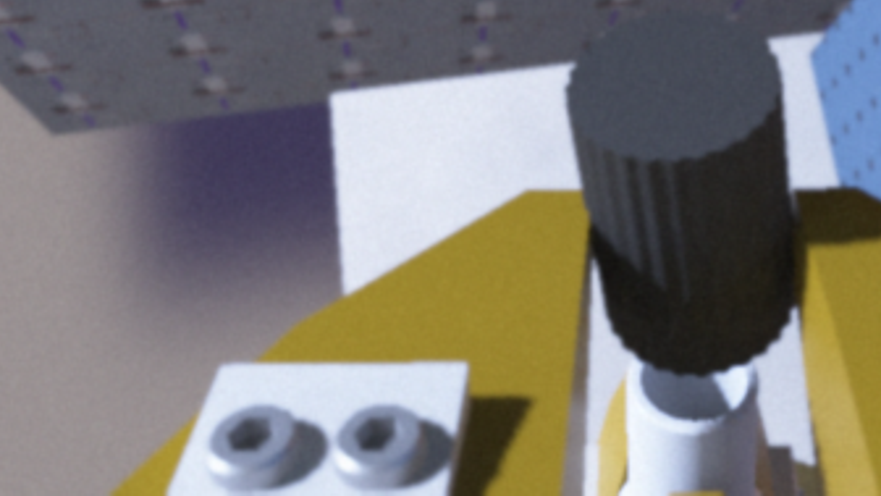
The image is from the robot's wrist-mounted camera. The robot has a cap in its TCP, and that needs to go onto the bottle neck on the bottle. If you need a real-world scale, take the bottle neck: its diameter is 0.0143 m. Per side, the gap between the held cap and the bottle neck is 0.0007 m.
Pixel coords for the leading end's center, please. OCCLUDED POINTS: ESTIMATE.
(700, 292)
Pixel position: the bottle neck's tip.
(693, 378)
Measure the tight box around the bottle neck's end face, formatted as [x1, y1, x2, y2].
[628, 329, 758, 431]
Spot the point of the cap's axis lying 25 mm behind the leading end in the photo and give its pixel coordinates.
(677, 114)
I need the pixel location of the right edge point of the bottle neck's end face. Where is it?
(758, 380)
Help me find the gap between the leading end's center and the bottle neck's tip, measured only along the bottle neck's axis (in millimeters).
14 mm
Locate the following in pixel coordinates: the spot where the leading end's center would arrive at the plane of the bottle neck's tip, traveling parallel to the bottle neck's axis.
(698, 393)
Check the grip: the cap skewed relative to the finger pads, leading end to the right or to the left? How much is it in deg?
Right, 6°
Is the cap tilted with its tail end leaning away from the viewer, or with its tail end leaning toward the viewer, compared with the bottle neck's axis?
Toward
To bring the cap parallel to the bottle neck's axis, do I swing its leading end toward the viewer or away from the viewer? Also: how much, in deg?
Toward, 8°
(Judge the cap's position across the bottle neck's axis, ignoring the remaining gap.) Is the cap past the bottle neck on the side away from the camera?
No
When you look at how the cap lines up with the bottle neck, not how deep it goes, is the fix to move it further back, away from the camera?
Yes
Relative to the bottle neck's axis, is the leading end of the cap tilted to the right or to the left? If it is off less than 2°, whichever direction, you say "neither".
Right
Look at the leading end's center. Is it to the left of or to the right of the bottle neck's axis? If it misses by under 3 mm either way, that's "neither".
neither
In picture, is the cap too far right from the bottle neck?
Yes
